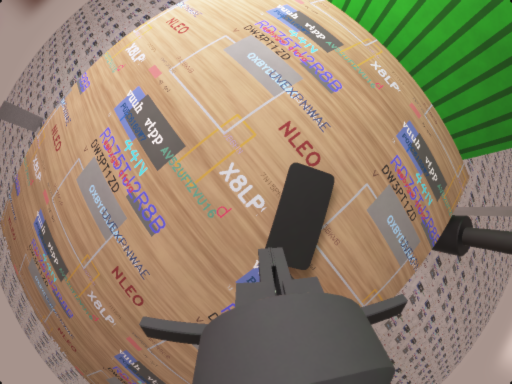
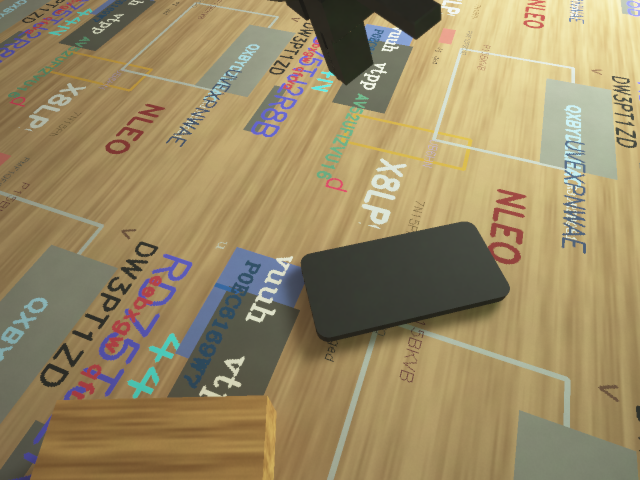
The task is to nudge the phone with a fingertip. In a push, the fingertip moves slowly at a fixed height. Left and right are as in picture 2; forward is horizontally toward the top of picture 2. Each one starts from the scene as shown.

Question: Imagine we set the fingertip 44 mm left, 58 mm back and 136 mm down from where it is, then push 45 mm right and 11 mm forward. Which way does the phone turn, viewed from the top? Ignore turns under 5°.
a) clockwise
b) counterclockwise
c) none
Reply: c

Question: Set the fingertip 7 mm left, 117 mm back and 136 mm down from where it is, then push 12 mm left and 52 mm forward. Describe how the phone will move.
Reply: It slides, and turns clockwise by about 15° (seen from above).

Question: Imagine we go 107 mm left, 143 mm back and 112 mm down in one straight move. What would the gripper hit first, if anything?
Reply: The block
